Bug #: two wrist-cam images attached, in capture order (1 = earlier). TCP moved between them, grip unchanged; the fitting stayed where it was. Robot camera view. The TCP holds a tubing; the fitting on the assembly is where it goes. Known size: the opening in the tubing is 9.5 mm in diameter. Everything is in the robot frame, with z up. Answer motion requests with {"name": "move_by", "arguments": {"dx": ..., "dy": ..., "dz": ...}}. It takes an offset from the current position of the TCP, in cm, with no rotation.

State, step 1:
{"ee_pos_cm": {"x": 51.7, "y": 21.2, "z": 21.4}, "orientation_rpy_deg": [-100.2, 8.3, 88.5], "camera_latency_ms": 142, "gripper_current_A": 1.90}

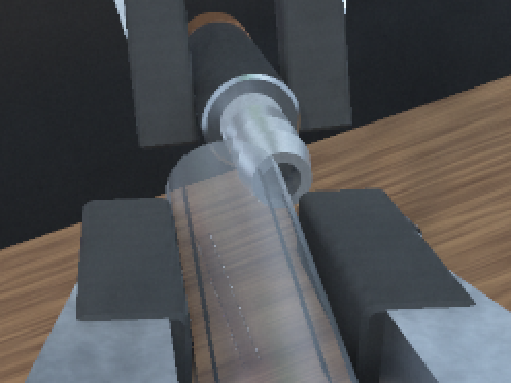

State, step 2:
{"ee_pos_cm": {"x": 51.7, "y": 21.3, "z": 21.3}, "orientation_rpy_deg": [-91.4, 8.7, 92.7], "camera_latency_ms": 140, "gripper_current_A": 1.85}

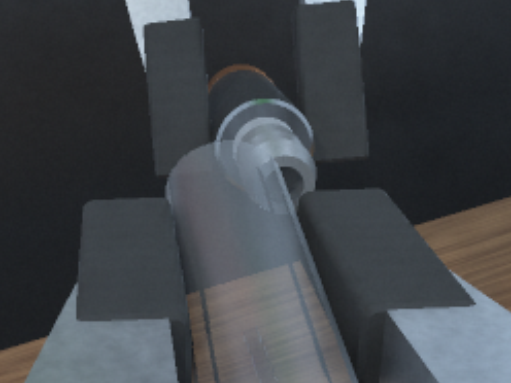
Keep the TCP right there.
{"name": "move_by", "arguments": {"dx": 0.0, "dy": 0.0, "dz": 0.0}}
